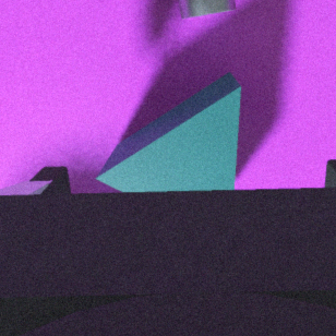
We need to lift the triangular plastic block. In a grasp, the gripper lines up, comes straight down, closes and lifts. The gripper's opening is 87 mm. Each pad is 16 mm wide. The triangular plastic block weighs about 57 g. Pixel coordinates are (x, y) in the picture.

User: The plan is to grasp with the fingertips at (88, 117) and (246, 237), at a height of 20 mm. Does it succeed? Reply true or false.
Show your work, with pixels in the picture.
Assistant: Way in: clear.
The fingers overlap it by 20 mm from their tips.
Width at the pads: 56 mm
Once gripped, the pads press on it about 5° from head-on.
Weight: about 57 g
Center of mass: (189, 154), 15 mm horizontally from the middle of where it's gripped
The pads can hold that.
Answer: true
